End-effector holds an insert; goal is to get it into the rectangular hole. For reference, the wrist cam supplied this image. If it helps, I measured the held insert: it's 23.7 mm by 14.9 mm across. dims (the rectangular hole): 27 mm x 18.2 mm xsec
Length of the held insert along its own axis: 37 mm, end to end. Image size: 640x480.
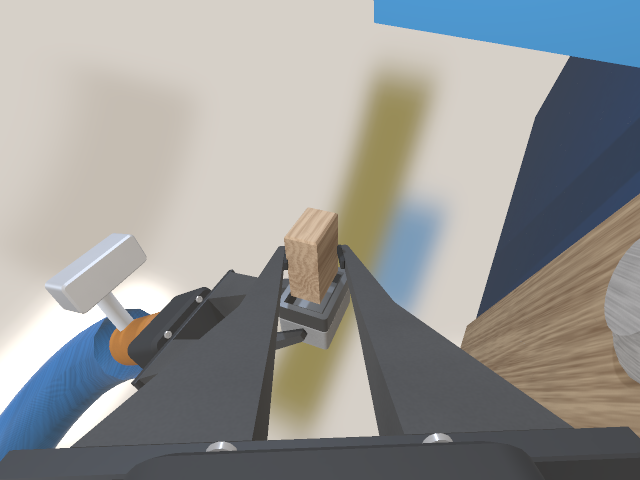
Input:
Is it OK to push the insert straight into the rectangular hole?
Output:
Yes. It's lined up and straight, so guide it straight in.

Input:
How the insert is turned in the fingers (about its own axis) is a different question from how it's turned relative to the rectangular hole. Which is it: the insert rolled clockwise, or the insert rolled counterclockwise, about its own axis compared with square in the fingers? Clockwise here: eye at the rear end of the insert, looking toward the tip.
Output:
clockwise

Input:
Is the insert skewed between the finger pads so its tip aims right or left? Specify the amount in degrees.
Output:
3 degrees right

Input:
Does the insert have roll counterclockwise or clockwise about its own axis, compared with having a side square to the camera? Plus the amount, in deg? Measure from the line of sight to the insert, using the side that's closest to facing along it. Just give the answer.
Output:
26 degrees clockwise
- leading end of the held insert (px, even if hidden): (315, 284)
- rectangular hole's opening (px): (315, 286)
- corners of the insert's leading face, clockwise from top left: (312, 266), (335, 272), (319, 303), (293, 296)
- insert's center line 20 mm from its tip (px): (313, 253)
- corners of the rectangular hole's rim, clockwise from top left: (309, 264), (341, 273), (321, 311), (286, 301)
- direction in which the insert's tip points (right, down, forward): [0.04, 0.77, 0.63]
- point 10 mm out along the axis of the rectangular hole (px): (314, 272)
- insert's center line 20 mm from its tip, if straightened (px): (313, 253)
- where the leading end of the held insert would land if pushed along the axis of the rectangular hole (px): (315, 287)
